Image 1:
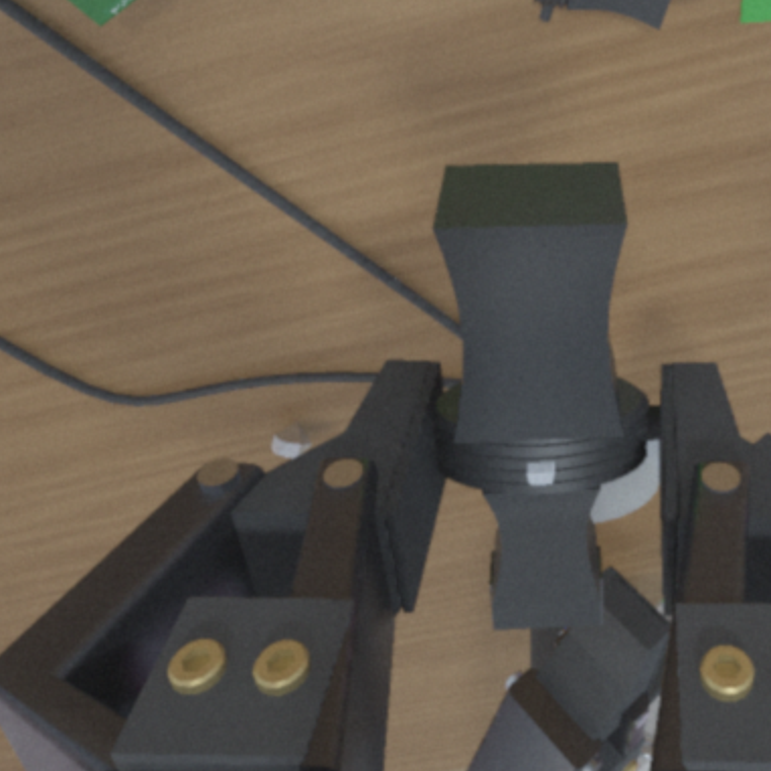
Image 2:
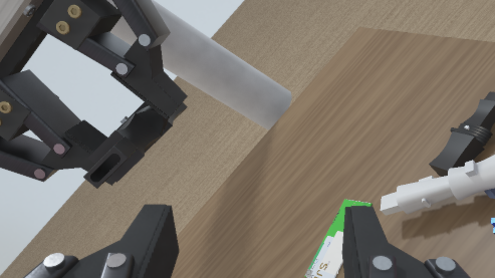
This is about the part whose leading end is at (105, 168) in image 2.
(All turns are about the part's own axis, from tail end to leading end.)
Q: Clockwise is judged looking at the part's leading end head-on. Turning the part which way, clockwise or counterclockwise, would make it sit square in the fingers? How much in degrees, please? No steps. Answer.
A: 5° counterclockwise

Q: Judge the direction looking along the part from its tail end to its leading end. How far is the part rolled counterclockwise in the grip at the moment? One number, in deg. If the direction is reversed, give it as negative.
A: 5

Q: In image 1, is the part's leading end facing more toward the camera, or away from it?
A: away

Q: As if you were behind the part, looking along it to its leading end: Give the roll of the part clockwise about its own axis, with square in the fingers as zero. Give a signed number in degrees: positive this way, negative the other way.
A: -5

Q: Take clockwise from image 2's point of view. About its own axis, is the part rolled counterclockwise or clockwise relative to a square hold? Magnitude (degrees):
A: 5° clockwise
